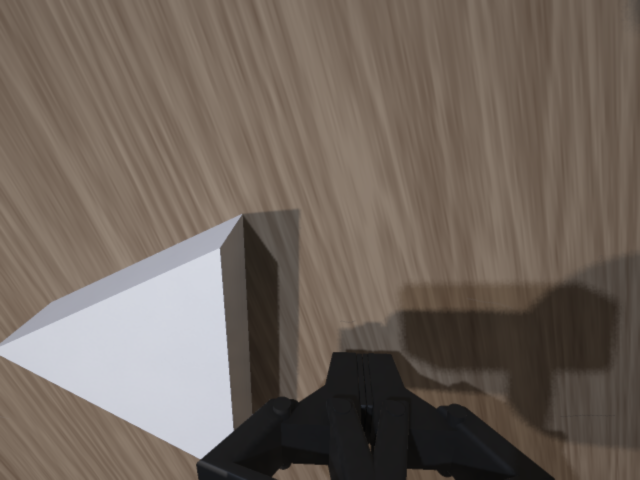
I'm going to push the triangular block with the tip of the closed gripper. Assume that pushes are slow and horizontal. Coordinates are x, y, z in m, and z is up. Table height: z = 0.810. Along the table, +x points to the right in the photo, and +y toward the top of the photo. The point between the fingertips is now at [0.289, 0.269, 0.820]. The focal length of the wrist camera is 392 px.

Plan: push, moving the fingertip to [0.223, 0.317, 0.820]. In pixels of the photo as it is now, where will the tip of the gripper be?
[125, 227]

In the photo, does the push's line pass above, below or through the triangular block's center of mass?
Above it

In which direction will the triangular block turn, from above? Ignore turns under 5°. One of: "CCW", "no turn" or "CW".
CCW

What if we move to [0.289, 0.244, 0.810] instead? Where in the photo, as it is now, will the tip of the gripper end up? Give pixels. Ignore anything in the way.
[356, 404]

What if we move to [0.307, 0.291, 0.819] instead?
[424, 309]
